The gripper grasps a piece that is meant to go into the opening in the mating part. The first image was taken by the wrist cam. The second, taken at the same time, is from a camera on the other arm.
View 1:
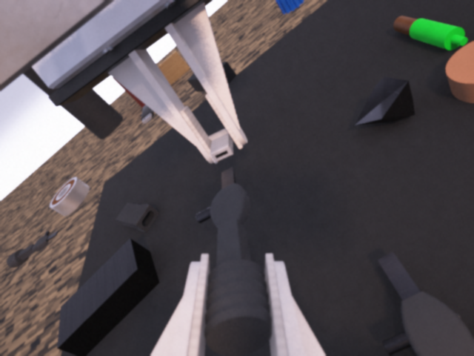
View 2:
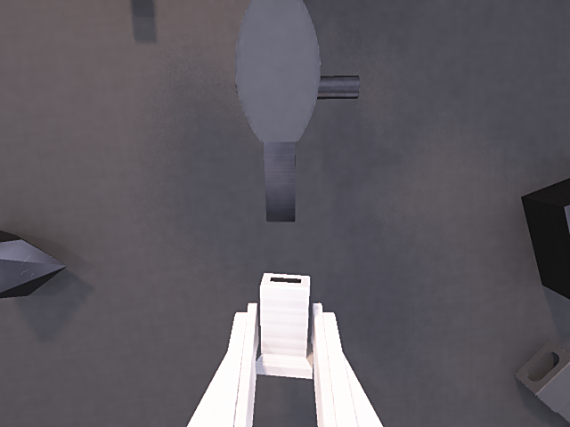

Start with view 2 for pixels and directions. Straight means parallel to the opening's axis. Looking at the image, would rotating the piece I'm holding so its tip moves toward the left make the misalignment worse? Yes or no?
No
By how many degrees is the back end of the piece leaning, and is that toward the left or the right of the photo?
2°, toward the left.
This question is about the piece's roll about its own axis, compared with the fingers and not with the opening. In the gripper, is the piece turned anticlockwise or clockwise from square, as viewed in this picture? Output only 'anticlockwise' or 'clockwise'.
anticlockwise
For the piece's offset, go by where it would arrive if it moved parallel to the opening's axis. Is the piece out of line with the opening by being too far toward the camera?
No
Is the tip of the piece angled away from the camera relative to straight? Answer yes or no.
no
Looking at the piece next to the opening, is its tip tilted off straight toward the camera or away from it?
Its tip is tilted off toward the camera.
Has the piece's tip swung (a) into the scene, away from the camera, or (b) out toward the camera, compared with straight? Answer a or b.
b
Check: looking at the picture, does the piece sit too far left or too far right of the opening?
Too far left
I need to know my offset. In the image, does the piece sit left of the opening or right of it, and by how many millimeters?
Left of it, 1.1 mm
